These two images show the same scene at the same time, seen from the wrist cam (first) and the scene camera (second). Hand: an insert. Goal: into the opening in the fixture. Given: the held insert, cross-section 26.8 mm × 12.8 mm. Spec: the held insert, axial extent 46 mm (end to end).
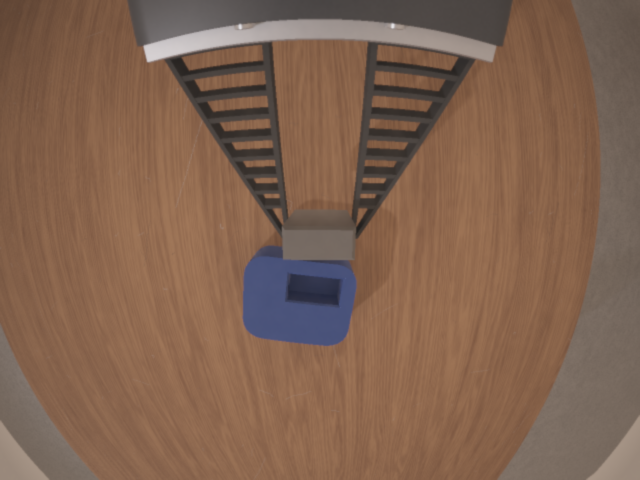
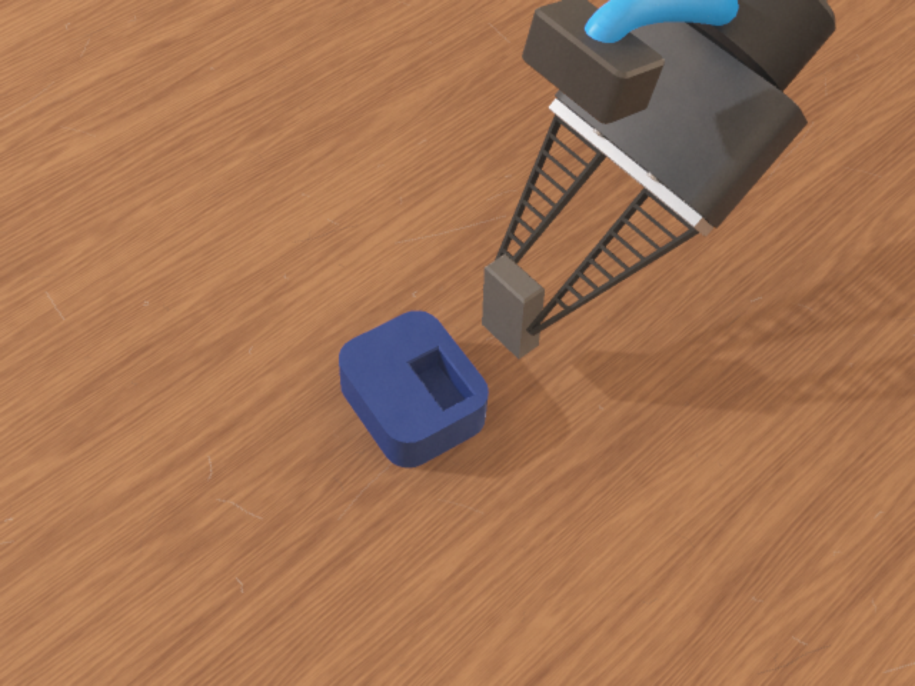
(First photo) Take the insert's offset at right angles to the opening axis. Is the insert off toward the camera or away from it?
toward
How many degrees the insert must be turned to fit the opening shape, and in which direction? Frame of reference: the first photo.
7° clockwise
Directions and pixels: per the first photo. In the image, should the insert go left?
Yes
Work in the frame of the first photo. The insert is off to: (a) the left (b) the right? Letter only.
b
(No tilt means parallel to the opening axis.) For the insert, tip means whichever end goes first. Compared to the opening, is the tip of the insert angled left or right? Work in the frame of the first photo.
Right.
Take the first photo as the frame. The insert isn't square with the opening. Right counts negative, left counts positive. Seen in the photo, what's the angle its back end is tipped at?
2°
